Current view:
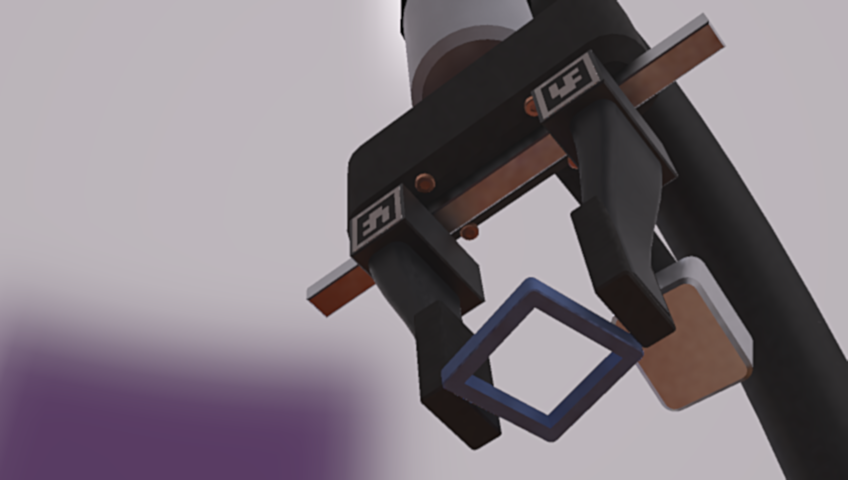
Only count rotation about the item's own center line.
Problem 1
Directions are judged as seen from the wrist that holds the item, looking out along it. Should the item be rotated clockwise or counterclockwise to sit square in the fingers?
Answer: counterclockwise
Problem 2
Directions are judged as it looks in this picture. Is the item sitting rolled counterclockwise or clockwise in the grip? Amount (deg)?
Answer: counterclockwise, 16°
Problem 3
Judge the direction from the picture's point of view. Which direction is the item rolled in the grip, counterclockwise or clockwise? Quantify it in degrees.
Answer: counterclockwise, 16°
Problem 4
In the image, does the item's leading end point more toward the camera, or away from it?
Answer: toward
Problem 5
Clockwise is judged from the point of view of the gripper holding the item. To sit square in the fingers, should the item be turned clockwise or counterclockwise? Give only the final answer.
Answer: counterclockwise
